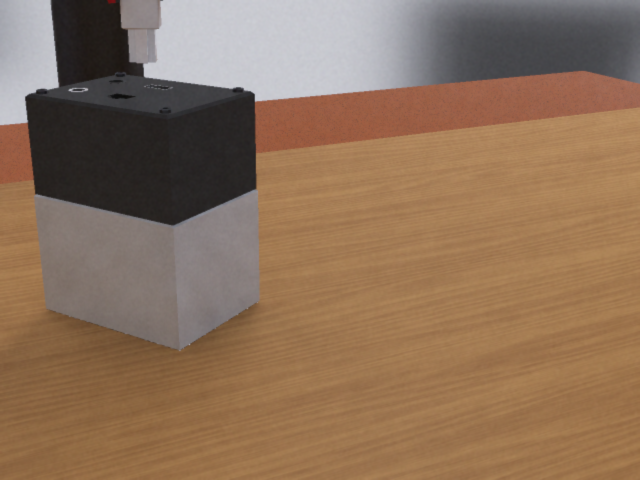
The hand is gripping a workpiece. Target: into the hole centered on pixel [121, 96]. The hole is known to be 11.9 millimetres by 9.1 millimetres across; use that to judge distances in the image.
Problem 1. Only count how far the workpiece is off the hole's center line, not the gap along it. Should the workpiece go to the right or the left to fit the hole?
It should go to the left.

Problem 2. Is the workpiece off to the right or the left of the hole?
It's off to the right.
